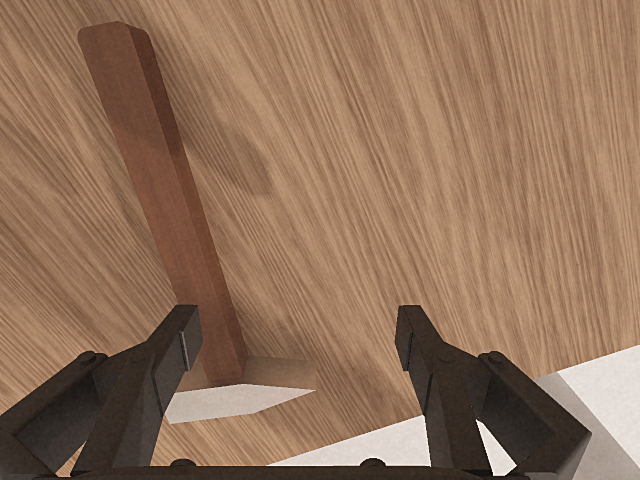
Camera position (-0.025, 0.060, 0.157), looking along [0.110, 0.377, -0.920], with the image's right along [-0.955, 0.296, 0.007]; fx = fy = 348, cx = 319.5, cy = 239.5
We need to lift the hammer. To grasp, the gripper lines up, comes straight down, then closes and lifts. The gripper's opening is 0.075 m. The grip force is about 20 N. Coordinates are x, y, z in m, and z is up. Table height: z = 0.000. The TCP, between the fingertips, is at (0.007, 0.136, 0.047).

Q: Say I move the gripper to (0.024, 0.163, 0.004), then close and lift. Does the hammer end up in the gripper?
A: No
